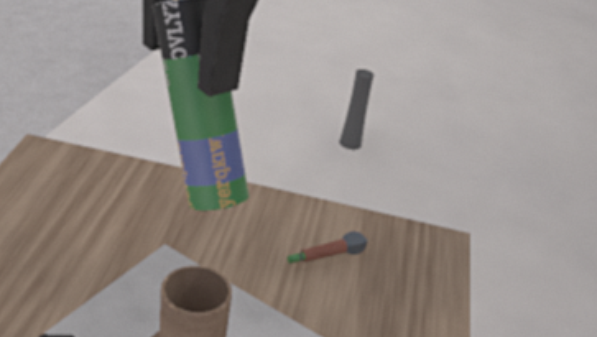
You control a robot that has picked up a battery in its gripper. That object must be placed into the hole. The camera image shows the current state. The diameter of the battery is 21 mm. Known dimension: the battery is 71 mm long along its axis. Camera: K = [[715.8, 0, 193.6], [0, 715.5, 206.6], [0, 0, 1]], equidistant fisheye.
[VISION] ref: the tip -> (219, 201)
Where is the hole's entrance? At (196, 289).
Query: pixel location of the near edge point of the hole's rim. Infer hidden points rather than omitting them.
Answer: (194, 312)
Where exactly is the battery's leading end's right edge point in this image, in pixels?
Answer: (249, 197)
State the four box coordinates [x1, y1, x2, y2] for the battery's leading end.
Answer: [189, 192, 249, 211]
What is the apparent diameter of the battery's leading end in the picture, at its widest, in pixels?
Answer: 61
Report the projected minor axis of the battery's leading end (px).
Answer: 16
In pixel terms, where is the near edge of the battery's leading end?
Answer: (215, 210)
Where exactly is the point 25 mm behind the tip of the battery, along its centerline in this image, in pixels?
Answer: (206, 131)
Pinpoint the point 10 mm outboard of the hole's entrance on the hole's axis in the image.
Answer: (198, 269)
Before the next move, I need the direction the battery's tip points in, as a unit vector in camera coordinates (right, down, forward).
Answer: [0.17, 0.95, 0.26]
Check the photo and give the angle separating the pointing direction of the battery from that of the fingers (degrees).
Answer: 27
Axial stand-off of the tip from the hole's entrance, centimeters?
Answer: 3.21 cm
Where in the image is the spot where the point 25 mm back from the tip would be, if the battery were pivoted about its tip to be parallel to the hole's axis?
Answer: (225, 141)
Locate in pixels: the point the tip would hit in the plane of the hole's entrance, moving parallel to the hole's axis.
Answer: (212, 269)
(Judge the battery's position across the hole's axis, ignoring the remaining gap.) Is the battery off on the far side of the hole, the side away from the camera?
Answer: Yes
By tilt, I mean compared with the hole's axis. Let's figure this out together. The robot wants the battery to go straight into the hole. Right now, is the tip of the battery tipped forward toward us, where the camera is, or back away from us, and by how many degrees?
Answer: Forward toward us, 22 degrees.
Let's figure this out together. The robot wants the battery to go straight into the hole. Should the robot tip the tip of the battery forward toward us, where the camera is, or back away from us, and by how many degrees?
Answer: Back away from us, 22 degrees.
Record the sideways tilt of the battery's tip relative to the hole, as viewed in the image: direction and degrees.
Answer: Right, 15°
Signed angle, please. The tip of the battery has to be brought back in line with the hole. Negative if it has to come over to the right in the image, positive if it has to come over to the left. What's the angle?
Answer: 15°
